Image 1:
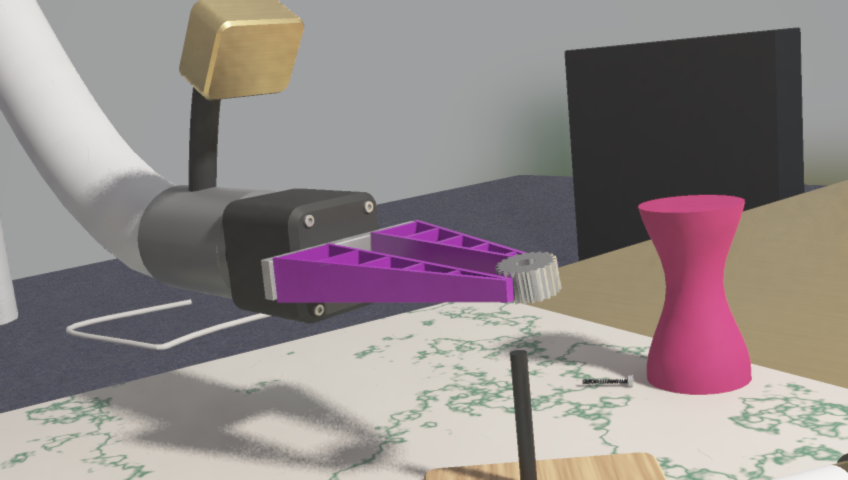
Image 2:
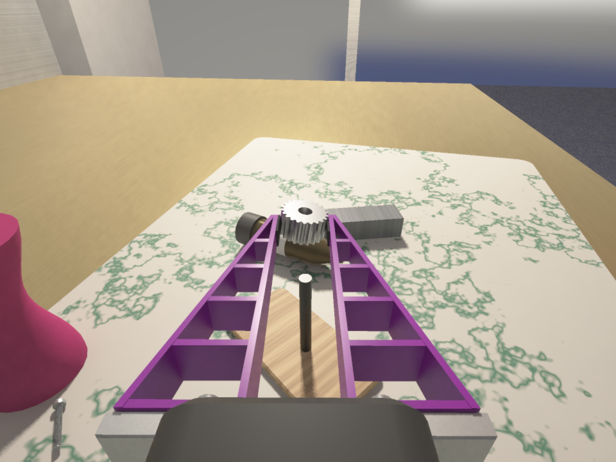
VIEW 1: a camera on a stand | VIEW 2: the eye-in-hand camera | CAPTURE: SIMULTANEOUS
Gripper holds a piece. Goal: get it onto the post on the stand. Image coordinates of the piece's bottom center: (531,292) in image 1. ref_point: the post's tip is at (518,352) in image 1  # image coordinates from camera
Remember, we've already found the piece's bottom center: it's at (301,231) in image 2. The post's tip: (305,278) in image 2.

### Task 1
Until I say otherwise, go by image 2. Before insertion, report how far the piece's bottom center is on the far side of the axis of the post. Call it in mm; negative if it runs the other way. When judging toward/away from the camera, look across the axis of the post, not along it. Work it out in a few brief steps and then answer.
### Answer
Image 2: bottom at (301,231), post at (305,278)
Image 1: bottom at (531,292), post at (518,352)
Let g be the gap along the axis, d the offset away from image 2's camera, and s the offset to the right in image 2
s ≈ -1.5 mm
In image 2 it looks 22.1 mm out along the axis: 0.75 g + 0.66 d = 22.1
In image 1 it looks 21.3 mm out along the axis: 0.95 g - 0.19 d - 0.24 s = 21.3
Solving: g = 23.4 mm, d = 6.9 mm
=> 6.9

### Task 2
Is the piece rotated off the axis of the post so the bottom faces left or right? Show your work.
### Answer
Bottom at (301,231)
10 mm back along its center line: (304,214)
If it were straight, that would be at (301,213)
The difference has a component of 3.3 px right
At about 2.15 px/mm, that's 3.3 / 2.15 = 1.5 mm
Its upper end leans asin(1.5 / 10) = 9° that way, so its bottom points left
=> left
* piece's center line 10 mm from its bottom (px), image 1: (526,266)
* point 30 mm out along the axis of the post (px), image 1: (511,273)
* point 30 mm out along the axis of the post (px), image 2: (304,227)
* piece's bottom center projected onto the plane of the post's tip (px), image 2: (302,269)
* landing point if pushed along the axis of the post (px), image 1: (536,353)
